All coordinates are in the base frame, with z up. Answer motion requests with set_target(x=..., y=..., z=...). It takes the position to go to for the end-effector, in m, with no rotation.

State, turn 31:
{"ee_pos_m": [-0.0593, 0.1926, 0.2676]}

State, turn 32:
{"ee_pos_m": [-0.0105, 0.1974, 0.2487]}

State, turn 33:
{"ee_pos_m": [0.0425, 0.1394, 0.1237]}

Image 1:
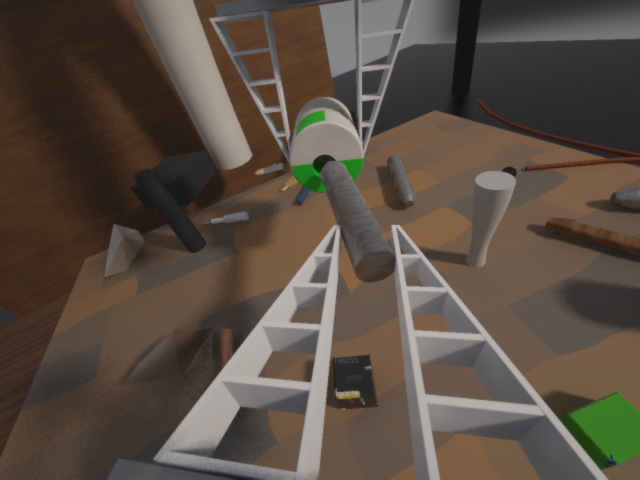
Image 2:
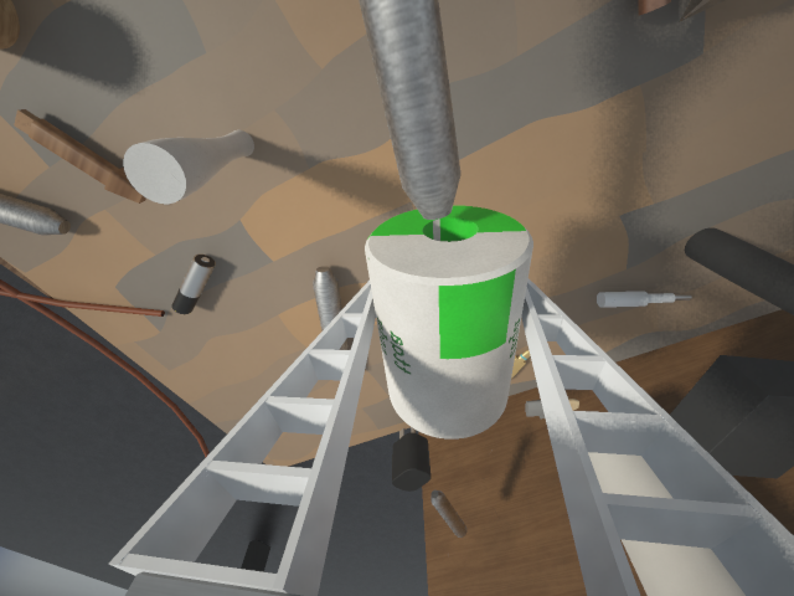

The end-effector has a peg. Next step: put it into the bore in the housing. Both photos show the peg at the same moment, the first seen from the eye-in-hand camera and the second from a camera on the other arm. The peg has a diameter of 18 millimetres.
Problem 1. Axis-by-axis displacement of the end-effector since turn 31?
[0.1018, -0.0532, -0.1439]
